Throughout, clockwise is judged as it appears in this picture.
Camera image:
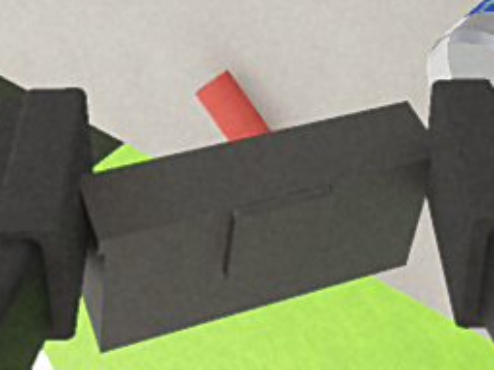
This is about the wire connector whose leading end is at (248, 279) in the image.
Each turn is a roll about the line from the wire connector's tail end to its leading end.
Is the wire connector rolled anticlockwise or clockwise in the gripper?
anticlockwise
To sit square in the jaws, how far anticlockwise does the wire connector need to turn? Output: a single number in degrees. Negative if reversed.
-20.3
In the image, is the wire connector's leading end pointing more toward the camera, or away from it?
away
